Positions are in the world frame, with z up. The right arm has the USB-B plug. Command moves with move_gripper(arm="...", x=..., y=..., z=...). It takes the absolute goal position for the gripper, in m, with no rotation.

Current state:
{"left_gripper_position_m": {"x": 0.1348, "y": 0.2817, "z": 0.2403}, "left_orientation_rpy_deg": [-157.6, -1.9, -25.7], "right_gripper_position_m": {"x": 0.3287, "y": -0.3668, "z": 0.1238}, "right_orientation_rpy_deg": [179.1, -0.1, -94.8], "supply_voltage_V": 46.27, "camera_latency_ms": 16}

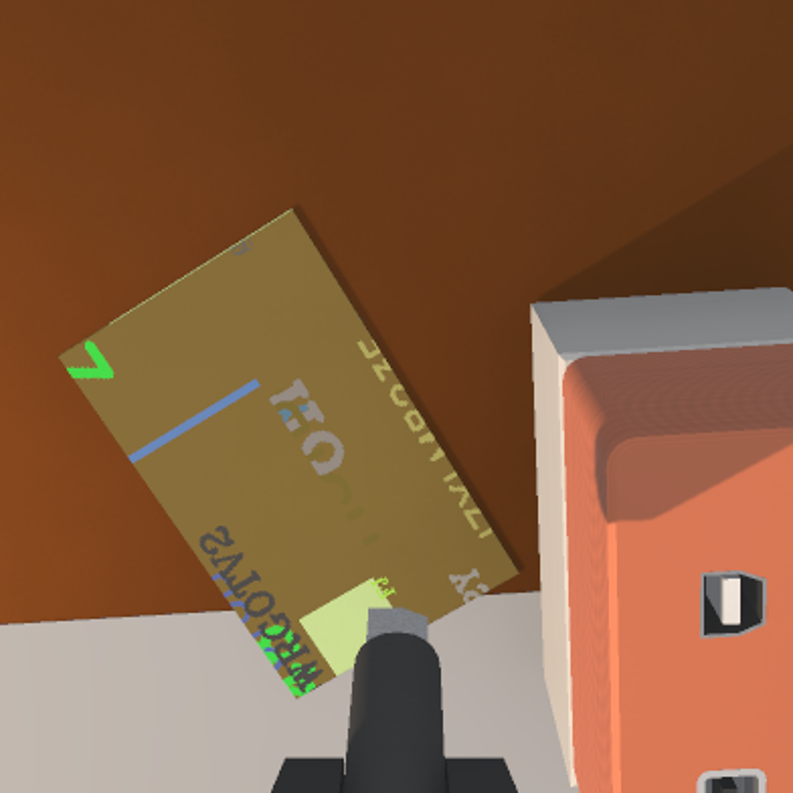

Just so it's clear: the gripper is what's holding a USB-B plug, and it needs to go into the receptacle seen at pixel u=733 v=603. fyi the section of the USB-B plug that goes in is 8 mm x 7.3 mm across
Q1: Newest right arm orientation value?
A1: [179.1, -0.1, -94.8]
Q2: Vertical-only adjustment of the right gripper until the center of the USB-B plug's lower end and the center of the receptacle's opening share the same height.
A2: move_gripper(arm="right", x=0.3287, y=-0.3668, z=0.1141)
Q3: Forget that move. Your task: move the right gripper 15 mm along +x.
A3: move_gripper(arm="right", x=0.3437, y=-0.3668, z=0.1238)
